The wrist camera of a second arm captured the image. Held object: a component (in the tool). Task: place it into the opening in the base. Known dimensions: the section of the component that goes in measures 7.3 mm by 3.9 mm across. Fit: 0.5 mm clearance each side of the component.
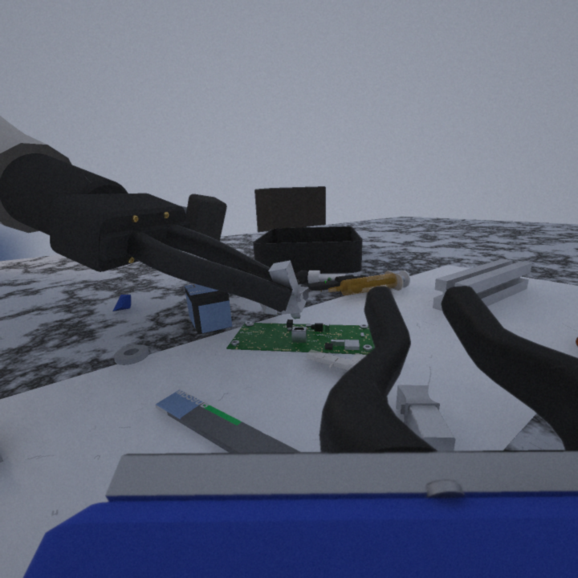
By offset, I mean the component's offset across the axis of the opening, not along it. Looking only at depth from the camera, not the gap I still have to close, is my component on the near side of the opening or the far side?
It's on the near side.
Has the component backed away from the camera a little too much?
No
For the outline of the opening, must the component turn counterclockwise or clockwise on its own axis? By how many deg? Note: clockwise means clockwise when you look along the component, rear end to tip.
Can't tell exactly from this view: probably between 2 deg counterclockwise and 51 deg counterclockwise. A closer look or another angle would help.
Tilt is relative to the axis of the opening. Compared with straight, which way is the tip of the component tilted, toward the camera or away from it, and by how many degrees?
Away from the camera, 9°
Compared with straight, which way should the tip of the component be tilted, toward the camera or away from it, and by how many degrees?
Toward the camera, 9°
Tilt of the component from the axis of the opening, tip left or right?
Right
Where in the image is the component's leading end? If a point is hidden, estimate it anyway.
(297, 317)
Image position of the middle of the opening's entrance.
(299, 328)
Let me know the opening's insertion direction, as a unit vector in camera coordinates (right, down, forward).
[0.04, 0.95, 0.31]
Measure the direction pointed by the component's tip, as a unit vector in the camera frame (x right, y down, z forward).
[0.29, 0.85, 0.44]
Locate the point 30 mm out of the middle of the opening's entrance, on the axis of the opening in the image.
(297, 292)
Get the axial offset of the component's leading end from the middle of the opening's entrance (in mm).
11.3 mm
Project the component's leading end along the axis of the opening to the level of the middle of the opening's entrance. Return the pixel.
(298, 331)
